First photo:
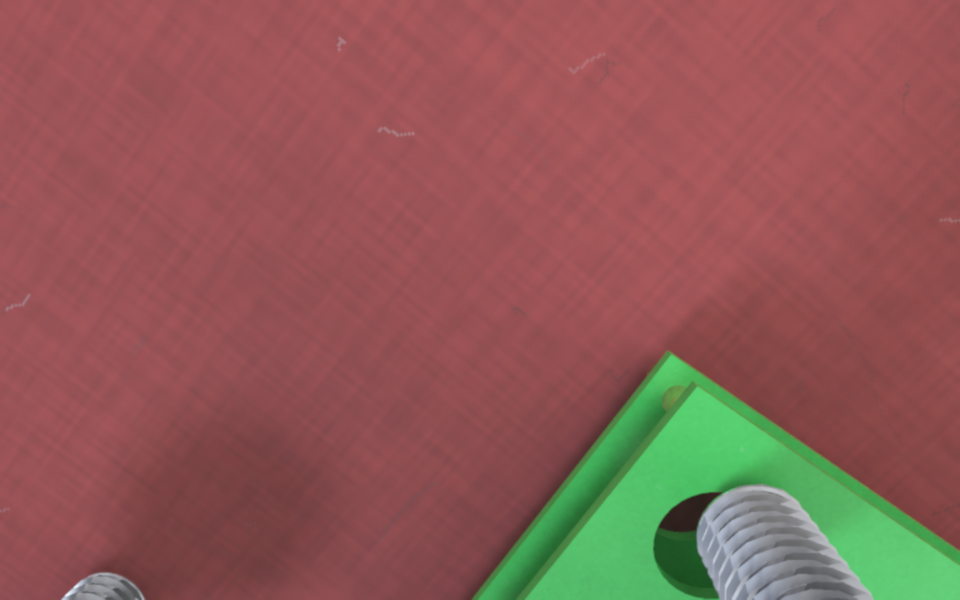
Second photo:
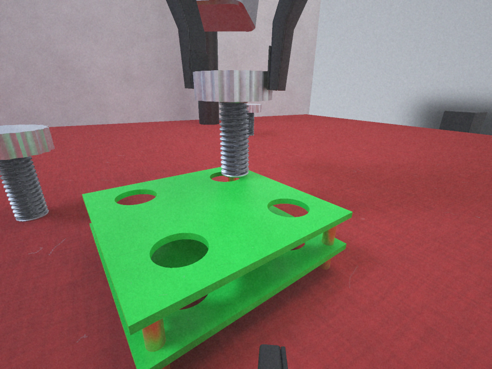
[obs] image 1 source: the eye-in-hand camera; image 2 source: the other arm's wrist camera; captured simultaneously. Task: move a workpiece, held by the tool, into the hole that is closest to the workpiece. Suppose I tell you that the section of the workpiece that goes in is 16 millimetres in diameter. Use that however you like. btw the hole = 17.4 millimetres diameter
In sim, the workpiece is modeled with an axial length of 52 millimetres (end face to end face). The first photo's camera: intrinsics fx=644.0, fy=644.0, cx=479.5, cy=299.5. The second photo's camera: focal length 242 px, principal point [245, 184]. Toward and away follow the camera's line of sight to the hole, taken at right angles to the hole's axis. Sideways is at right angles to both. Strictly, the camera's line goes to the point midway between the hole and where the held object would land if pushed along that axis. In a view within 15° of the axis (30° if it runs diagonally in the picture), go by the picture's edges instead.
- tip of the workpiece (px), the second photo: [235, 173]
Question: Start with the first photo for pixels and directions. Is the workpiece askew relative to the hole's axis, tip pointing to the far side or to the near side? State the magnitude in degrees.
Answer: near side, 1°
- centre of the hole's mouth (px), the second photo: [225, 176]
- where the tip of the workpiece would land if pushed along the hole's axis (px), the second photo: [235, 175]
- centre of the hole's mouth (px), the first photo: [713, 546]
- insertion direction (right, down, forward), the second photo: [-0.01, 0.93, 0.36]
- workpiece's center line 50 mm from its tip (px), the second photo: [233, 76]
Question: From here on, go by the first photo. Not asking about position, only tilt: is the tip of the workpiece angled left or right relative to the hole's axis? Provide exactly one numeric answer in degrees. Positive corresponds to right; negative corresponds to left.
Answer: 1
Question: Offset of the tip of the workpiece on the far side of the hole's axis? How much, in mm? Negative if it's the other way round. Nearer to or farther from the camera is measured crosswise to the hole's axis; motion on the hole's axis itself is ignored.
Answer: 0
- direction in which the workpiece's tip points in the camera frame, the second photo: [0.00, 0.93, 0.38]
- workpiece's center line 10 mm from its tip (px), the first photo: [778, 577]
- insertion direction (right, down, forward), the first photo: [0.05, -0.21, 0.98]
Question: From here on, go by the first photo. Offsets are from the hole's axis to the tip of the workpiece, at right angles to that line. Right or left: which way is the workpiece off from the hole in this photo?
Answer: It's off to the right.
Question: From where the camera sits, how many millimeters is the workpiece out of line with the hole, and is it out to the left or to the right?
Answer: 6 mm, to the right
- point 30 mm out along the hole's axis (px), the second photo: [224, 121]
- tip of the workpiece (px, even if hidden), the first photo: [750, 532]
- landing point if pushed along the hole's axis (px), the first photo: [747, 526]
